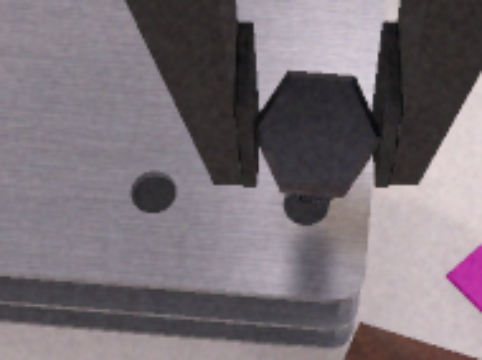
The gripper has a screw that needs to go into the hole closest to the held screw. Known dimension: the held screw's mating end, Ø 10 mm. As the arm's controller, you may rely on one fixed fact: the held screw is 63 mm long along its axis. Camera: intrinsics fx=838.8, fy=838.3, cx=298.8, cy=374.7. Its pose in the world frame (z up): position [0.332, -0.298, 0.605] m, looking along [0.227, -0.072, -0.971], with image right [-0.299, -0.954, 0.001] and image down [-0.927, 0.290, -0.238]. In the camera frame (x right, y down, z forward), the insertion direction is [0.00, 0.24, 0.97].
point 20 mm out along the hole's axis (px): (307, 161)
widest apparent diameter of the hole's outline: 46 px
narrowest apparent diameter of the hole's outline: 42 px
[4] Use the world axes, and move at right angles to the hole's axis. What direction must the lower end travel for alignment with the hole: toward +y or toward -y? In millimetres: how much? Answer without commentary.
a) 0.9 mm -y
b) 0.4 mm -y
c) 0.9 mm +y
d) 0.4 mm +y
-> c
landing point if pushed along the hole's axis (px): (314, 216)
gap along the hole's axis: 16.4 mm
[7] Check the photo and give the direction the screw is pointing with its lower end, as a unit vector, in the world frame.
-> [0.33, -0.12, -0.94]
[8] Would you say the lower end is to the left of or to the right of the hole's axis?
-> right
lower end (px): (316, 182)
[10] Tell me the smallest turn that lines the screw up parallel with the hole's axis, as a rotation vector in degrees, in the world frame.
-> [7, 19, 0]
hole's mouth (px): (306, 204)
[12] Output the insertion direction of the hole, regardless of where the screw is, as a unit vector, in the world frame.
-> [0.00, 0.00, -1.00]
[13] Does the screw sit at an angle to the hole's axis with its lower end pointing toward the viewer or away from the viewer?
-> away
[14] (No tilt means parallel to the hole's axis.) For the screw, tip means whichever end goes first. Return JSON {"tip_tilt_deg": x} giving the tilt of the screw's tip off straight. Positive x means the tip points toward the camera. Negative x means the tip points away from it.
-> {"tip_tilt_deg": -21}
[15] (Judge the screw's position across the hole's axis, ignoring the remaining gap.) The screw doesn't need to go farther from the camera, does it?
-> Yes, it does.
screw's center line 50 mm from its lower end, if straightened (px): (322, 29)
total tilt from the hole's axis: 21 degrees
